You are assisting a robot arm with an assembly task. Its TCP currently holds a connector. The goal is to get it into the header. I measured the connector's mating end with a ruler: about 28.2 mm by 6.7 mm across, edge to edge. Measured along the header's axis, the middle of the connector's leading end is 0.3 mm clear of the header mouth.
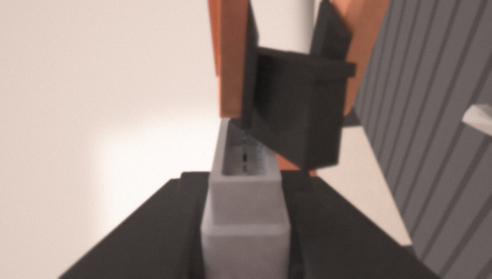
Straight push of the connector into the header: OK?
No. Turn the connector 25.3° clockwise, as seen from its tail end. Move the connector 5.8 mm left. Then slide it straight in.
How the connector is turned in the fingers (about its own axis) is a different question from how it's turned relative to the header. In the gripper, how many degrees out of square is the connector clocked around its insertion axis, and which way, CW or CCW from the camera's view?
19.6° CCW
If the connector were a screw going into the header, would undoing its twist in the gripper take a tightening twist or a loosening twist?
It would take a tightening twist of 19.6 degrees.
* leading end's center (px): x=275, y=140
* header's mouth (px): x=244, y=142
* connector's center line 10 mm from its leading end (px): x=278, y=87
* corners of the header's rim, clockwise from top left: x=228, y=119, x=260, y=119, x=269, y=175, x=220, y=176
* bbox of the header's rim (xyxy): [220, 119, 269, 176]
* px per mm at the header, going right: 5.4
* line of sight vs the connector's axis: 70.4°
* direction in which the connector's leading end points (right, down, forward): [-0.01, 0.94, 0.33]
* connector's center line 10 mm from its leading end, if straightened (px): x=276, y=87
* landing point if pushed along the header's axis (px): x=275, y=142
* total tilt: 1.4°
